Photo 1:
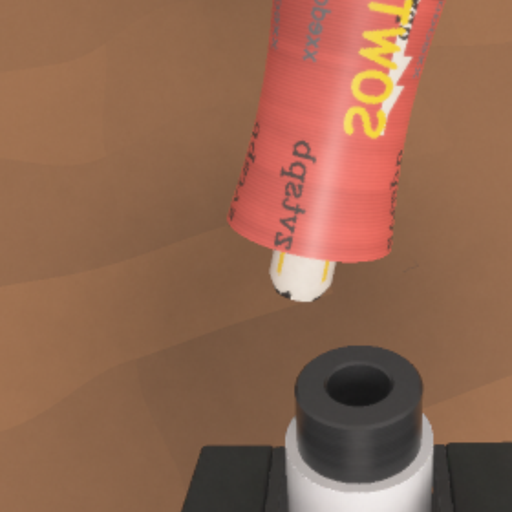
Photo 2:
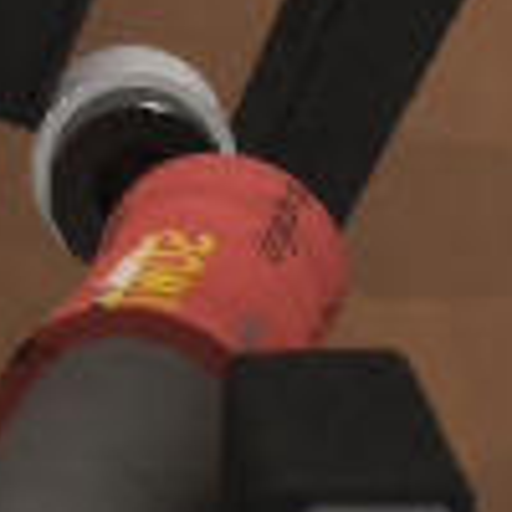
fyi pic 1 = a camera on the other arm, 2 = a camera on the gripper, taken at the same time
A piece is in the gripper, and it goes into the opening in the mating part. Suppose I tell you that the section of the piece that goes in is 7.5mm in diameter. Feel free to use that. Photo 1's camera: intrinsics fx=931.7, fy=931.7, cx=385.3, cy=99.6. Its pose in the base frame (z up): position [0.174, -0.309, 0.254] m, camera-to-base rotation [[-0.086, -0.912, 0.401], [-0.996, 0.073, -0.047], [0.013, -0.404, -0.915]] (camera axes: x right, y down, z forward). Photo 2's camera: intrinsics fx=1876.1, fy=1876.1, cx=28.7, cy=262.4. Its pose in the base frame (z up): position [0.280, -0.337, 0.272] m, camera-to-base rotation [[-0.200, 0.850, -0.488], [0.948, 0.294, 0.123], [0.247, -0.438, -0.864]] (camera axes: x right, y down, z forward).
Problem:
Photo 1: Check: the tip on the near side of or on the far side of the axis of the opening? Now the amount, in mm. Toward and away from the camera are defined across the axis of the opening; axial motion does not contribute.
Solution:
near side, 2.5 mm
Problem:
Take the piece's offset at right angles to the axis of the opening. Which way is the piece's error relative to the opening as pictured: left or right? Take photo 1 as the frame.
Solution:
Left
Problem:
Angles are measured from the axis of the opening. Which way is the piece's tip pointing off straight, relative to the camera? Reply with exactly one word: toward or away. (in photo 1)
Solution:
toward
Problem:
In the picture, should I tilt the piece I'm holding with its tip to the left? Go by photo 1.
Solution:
No
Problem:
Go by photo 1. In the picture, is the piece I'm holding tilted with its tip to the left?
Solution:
Yes
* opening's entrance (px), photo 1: (358, 382)
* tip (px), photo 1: (297, 292)
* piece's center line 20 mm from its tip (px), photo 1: (330, 130)
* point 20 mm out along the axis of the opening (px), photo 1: (357, 247)
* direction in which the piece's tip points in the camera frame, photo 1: [-0.21, 0.97, 0.15]
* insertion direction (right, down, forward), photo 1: [0.00, 0.93, 0.37]
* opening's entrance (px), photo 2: (138, 193)
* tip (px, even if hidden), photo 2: (240, 235)
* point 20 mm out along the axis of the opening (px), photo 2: (149, 249)
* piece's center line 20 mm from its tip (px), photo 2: (189, 334)
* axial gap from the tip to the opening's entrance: 15.7 mm
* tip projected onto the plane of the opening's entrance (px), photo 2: (224, 192)
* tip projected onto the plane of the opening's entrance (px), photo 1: (301, 398)
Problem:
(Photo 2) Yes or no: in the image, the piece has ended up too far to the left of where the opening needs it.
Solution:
No
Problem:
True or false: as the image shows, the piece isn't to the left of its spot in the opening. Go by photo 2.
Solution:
True
